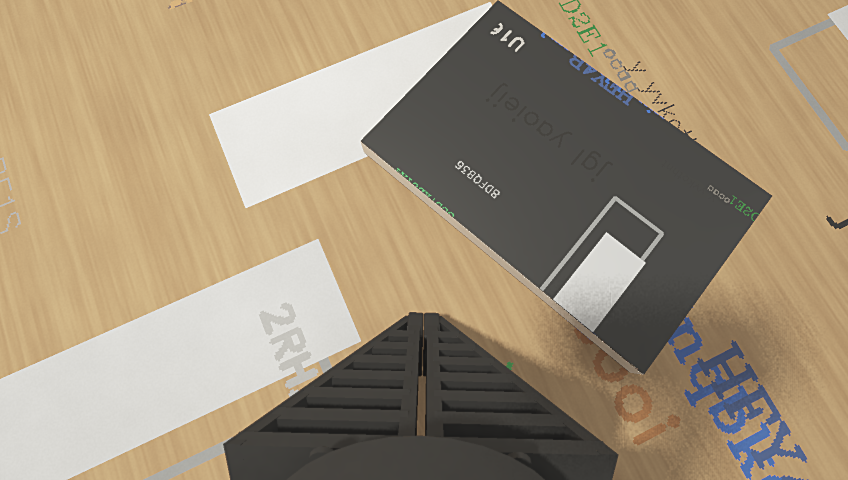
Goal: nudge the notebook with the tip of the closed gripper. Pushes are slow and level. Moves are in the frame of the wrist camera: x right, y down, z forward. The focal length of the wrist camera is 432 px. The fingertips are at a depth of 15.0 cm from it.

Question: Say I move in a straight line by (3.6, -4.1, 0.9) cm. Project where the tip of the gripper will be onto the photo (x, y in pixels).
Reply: (519, 216)

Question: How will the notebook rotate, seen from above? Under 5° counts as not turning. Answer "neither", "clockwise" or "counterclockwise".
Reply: neither
